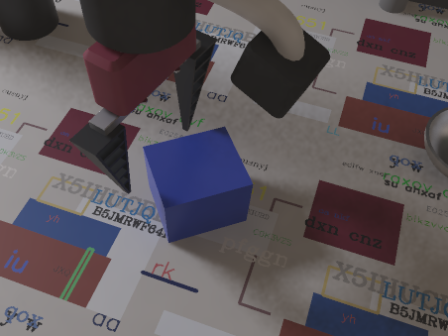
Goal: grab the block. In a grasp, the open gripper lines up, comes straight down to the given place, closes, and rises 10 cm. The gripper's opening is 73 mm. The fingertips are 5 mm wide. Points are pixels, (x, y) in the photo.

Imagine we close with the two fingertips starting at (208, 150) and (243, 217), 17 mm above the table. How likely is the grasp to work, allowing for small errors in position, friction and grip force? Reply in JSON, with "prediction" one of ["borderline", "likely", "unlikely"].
{"prediction": "likely"}
